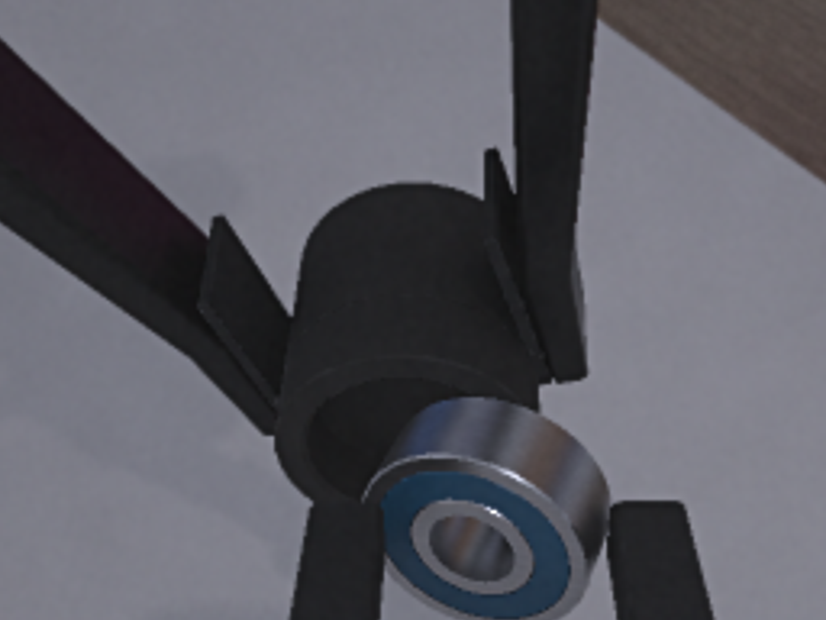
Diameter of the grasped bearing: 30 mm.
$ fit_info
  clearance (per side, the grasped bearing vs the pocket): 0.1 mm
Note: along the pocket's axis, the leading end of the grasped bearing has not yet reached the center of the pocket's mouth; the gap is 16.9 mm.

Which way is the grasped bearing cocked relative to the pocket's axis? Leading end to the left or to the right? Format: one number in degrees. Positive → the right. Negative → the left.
+19.0

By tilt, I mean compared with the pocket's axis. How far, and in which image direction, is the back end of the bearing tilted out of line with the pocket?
19.0° to the left

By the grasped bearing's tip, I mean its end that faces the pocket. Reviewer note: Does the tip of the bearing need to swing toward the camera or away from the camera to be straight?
The tip needs to swing 6.4° toward the camera.

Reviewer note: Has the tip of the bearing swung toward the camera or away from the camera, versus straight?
The tip has swung 6.4° away from the camera.

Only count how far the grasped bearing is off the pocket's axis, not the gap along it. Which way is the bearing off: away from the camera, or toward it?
toward

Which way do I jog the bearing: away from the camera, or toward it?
away

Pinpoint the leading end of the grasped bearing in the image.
[499, 490]

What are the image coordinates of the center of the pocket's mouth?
[407, 453]

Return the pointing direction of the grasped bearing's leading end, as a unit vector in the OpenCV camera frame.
[0.35, -0.69, 0.63]

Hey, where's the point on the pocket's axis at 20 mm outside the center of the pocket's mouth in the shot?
[401, 563]

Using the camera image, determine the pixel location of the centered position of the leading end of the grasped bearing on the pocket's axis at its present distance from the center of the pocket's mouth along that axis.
[402, 545]

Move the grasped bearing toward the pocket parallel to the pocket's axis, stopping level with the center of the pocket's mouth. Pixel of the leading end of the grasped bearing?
[499, 396]
